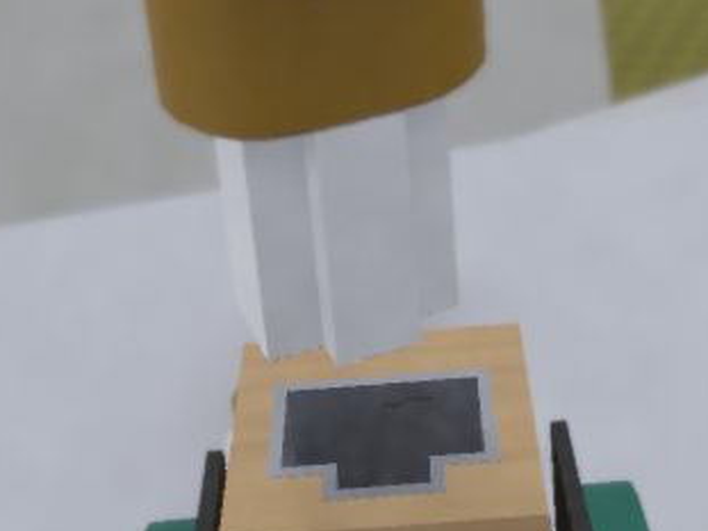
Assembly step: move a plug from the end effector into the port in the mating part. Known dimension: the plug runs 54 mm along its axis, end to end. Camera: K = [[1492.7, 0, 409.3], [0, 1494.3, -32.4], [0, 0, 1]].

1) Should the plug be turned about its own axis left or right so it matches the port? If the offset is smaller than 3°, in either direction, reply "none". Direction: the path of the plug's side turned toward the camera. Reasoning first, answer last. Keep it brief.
Across its tip, its midline runs from (251, 333) to (437, 279)
Matched to the port, that would run from (248, 312) to (445, 298)
So it's rolled about 21° right
Answer: left

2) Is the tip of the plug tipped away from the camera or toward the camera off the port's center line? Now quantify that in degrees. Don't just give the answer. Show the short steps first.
If it were straight, the plug would be seen about 55° from end-on
It's seen about 55° from end-on
Its back end leans 55 - 55 = 0°
Answer: 0°

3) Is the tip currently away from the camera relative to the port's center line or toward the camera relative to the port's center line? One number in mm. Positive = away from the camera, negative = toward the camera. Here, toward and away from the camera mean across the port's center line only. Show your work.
Tip at (346, 305), port at (382, 421)
Gap along the axis ≈ 8.7 mm
Pushed straight in, it lands at (359, 426)
Its miss has a component of 2.1 px toward the camera
Scale that way ≈ 10.75 px/mm
Offset = 2.1 / 10.75 = 0.2 mm
Answer: -0.2

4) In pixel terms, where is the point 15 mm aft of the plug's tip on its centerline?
(324, 76)

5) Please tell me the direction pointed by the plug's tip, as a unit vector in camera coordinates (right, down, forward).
[0.07, 0.92, 0.38]

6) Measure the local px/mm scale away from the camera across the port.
10.7
